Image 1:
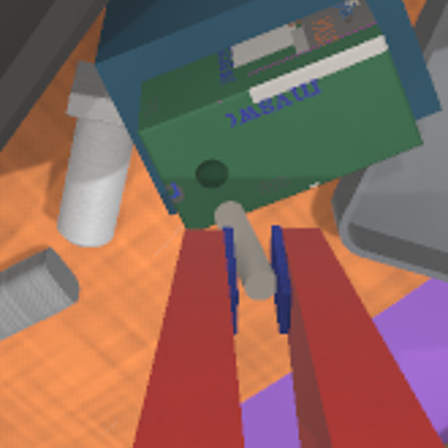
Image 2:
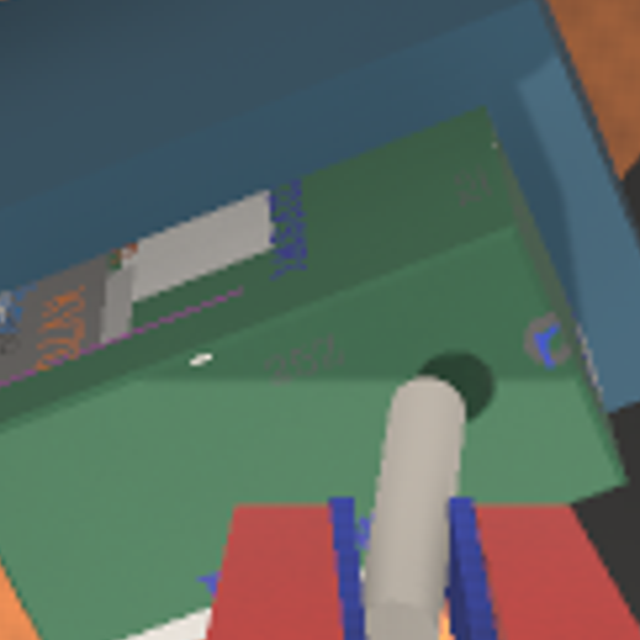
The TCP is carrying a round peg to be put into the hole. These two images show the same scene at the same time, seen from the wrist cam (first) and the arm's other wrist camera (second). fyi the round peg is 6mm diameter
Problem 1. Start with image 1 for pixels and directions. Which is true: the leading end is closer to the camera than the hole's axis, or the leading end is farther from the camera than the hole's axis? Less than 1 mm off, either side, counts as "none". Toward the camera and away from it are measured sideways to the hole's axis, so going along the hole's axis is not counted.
Farther

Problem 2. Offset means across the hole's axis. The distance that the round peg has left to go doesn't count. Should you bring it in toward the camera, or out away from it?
In toward the camera

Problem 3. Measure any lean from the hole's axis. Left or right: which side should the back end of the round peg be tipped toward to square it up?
Left

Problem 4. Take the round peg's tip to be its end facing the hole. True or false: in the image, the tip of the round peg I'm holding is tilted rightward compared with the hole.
False

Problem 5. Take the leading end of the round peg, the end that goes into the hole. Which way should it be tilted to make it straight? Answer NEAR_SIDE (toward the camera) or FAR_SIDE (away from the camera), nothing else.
NEAR_SIDE

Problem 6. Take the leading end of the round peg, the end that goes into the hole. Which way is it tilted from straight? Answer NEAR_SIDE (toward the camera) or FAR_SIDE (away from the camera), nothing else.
FAR_SIDE

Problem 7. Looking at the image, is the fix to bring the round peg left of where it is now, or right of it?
The fix is to bring it left.
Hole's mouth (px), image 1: (212, 174)
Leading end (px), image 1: (229, 214)
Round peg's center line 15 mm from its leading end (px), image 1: (245, 250)
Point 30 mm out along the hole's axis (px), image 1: (216, 253)
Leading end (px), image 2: (428, 410)
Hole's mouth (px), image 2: (454, 388)
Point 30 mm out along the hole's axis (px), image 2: (491, 590)
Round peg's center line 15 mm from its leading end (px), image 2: (412, 522)
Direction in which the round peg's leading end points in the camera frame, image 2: [0.15, -0.35, 0.92]
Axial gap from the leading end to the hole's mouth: 10 mm
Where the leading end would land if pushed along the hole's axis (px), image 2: (418, 349)
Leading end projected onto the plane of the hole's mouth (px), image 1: (227, 189)

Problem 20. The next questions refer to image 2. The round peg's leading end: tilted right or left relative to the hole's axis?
Right

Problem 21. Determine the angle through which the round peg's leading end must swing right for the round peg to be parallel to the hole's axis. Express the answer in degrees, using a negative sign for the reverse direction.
-9.4
